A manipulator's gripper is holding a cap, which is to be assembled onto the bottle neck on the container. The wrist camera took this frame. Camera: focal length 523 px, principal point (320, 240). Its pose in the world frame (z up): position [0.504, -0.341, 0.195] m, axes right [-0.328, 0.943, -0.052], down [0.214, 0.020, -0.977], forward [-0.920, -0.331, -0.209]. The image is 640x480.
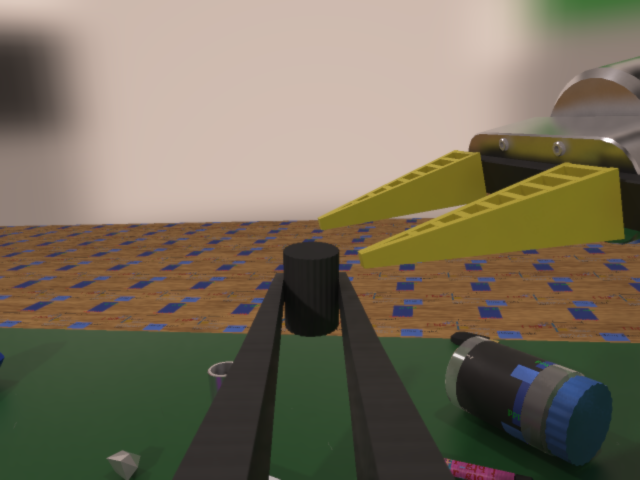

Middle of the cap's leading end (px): (311, 324)
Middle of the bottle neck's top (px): (224, 368)
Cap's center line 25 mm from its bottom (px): (311, 258)
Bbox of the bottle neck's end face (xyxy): [207, 361, 241, 376]
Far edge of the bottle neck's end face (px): (225, 361)
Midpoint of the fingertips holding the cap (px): (311, 280)
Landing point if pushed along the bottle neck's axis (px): (315, 378)
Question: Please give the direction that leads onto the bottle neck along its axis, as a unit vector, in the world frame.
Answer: [0.00, 0.00, -1.00]
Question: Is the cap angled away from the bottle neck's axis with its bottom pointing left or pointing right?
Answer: Left
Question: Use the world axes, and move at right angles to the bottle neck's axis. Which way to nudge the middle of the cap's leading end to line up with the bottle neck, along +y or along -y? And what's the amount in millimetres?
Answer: -y, 37 mm
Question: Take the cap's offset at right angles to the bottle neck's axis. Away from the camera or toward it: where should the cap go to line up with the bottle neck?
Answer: Away from it
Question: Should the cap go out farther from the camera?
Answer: Yes
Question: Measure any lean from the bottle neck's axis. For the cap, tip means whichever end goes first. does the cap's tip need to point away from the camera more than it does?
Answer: no
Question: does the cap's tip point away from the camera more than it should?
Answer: yes
